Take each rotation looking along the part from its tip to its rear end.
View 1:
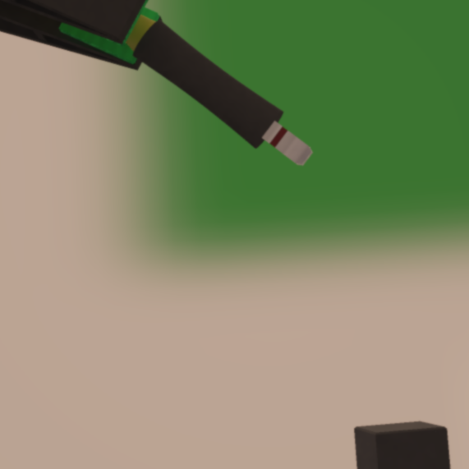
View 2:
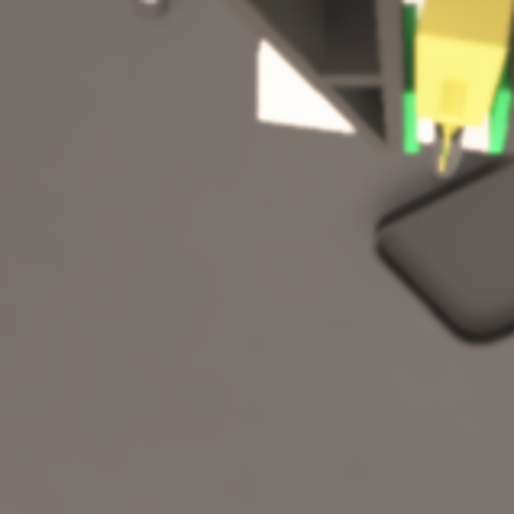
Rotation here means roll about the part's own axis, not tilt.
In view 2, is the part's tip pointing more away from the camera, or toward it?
Away
